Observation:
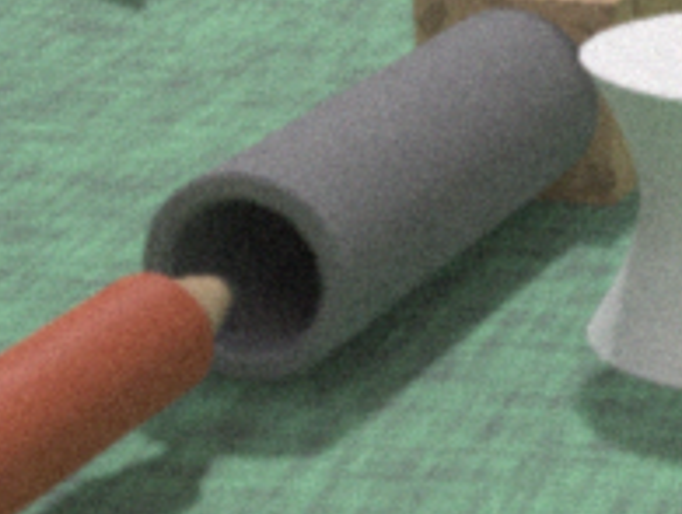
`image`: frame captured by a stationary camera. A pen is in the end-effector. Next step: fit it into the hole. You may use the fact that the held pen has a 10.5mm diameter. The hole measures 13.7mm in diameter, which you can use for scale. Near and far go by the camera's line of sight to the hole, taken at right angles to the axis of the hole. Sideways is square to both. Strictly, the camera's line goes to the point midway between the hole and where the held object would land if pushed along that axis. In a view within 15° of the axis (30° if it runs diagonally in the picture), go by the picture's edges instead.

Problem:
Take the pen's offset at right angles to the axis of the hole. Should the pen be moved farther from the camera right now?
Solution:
No
